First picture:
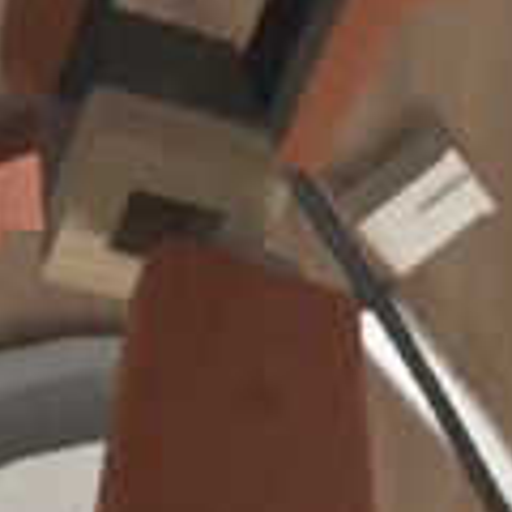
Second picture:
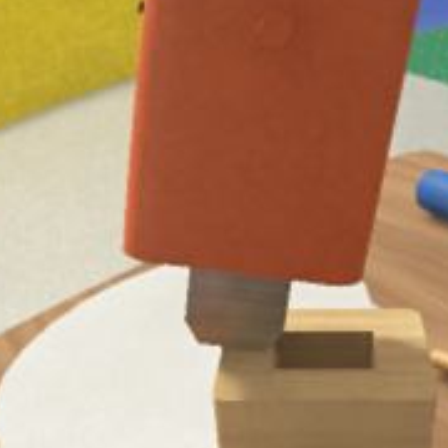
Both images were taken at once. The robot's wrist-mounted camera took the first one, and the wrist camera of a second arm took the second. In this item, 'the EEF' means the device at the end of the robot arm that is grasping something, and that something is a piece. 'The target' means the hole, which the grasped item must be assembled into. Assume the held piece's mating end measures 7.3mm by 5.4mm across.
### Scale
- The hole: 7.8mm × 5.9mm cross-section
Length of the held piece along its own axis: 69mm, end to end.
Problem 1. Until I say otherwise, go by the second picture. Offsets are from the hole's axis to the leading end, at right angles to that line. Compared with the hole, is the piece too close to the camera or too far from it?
Too far
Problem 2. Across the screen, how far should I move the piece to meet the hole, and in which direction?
7.0 mm to the right
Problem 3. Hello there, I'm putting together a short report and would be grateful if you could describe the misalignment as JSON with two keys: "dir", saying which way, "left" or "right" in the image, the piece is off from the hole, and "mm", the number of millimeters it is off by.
{"dir": "left", "mm": 7.0}
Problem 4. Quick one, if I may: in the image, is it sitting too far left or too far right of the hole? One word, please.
left
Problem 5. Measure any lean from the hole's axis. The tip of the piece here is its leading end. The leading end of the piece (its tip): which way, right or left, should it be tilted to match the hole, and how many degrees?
Right, 10°
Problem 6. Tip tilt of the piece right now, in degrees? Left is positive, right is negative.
+10°
